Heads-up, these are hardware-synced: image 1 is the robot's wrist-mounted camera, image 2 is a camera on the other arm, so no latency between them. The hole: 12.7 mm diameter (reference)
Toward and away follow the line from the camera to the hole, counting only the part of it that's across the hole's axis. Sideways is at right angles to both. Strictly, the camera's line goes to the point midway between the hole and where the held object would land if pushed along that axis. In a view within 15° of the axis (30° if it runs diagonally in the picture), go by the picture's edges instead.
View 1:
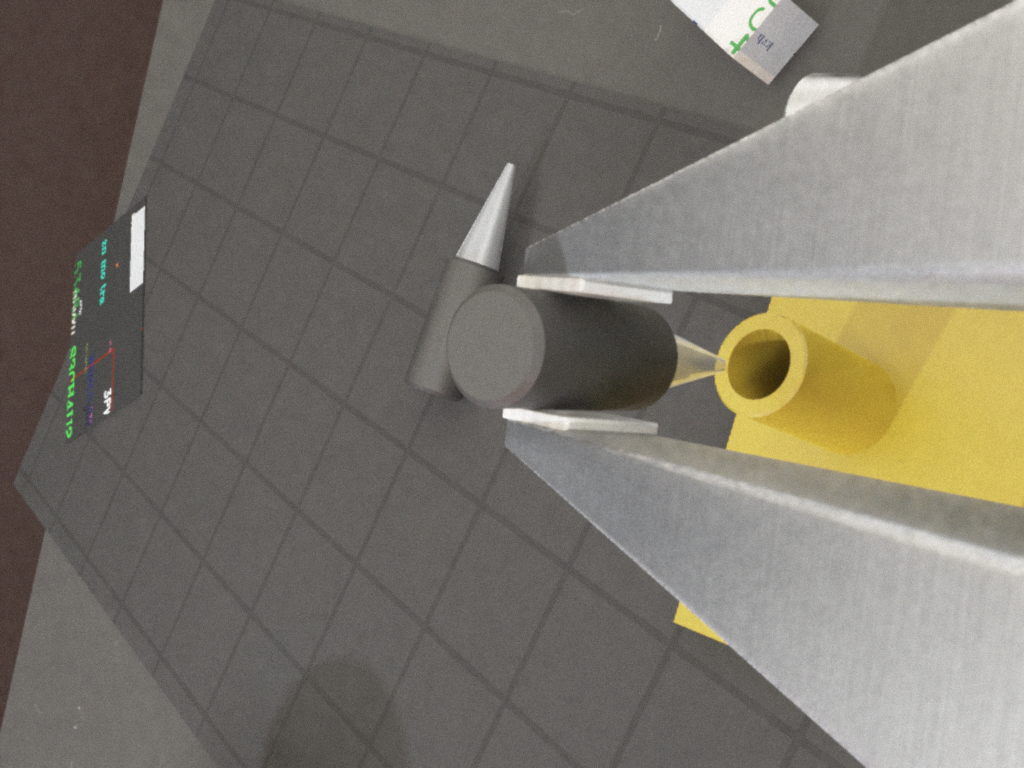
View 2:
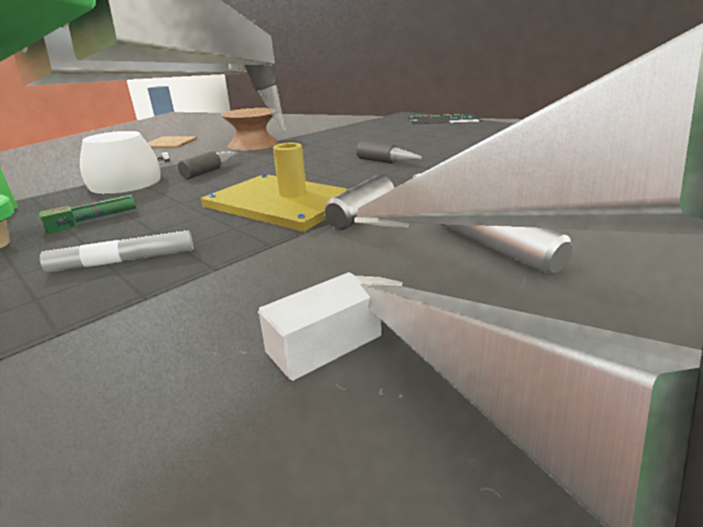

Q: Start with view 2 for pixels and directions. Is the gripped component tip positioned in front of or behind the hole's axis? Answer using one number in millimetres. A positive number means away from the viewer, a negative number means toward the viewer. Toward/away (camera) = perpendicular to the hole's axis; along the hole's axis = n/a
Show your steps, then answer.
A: View 2: tip at [283, 131], hole at [287, 146]
View 1: tip at [720, 365], hole at [758, 364]
Let g be the gap along the axis, d the offset away from view 2's camera, and s the offset to the right in view 2
s ≈ -1.5 mm
In view 2 it looks 9.4 mm out along the axis: 0.98 g + 0.21 d = 9.4
In view 1 it looks 2.8 mm across the axis (down is positive): 0.81 d - 0.59 s = 2.8
Solving: g = 9.1 mm, d = 2.4 mm
Answer: 2.4
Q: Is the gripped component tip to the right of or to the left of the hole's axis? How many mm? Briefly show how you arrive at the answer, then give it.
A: Tip at [283, 131], hole at [287, 146]
Gap along the axis ≈ 9.1 mm
Pushed straight in, it lands at [285, 145]
Its miss has a component of 2.3 px to the left
Scale that way ≈ 1.55 px/mm
Offset = 2.3 / 1.55 = 1.5 mm
Answer: Left, 1.5 mm
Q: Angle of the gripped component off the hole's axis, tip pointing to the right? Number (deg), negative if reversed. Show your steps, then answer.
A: Tip at [283, 131]
30 mm back along its center line: [265, 83]
If it were straight, that would be at [277, 80]
The difference has a component of 12.7 px to the left
At about 1.66 px/mm, that's 12.7 / 1.66 = 7.7 mm
Its back end leans asin(7.7 / 30) = 15° that way, so its tip points to the right
Answer: 15
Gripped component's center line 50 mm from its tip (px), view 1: [547, 350]
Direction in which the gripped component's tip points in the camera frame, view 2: [0.29, 0.82, 0.49]
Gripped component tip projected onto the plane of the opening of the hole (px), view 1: [750, 378]
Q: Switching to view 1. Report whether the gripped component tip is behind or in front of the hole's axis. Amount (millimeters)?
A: Behind, 0.3 mm
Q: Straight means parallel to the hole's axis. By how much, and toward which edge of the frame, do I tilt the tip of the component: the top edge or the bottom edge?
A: 9° toward the bottom edge
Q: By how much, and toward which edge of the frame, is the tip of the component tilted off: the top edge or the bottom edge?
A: 9° toward the top edge
